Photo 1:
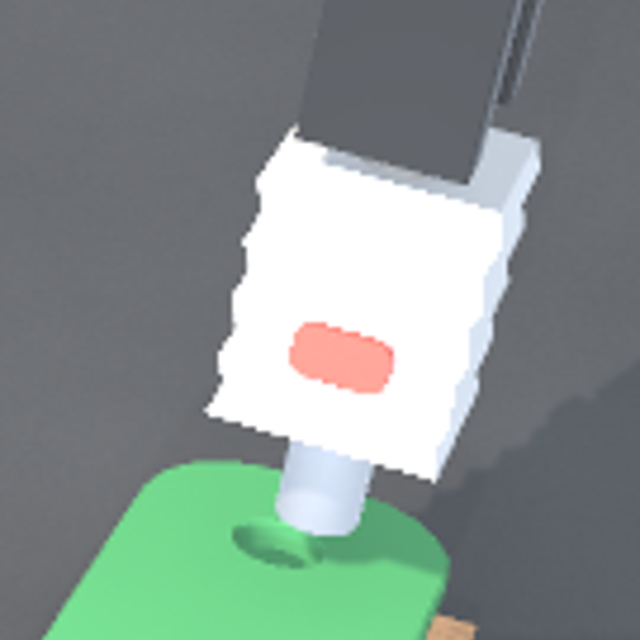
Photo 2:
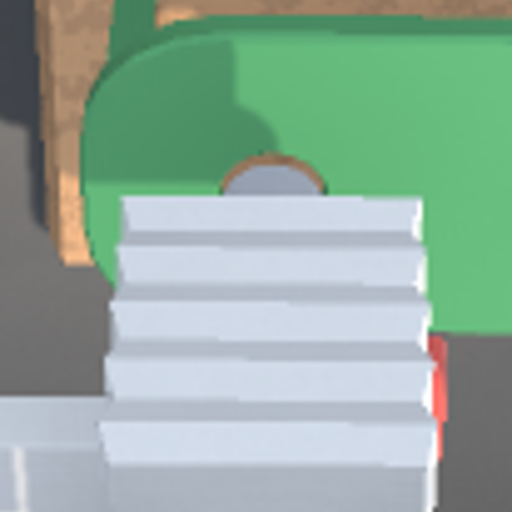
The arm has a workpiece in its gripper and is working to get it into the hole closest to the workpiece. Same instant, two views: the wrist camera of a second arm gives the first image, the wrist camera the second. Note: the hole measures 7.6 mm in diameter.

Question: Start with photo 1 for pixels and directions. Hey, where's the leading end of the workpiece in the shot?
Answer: (316, 516)

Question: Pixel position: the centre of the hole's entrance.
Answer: (279, 543)

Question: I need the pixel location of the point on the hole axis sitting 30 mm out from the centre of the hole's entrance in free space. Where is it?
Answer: (364, 197)

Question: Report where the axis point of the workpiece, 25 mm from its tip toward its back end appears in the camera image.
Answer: (389, 227)

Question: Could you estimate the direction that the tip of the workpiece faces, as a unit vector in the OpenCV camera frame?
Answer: [-0.17, 0.80, 0.57]

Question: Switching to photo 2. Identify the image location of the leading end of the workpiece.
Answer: (272, 202)

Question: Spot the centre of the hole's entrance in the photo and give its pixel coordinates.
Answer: (272, 198)

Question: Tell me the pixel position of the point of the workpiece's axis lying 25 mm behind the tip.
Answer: (268, 483)

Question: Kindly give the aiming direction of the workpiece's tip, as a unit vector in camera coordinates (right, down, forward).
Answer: [0.00, -0.51, 0.86]

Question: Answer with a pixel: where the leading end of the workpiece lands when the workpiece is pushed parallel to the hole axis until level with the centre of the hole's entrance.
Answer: (273, 171)

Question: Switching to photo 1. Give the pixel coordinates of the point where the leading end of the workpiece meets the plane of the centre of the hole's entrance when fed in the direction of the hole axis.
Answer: (307, 551)

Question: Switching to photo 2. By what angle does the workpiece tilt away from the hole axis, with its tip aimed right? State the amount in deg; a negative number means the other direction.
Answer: 0
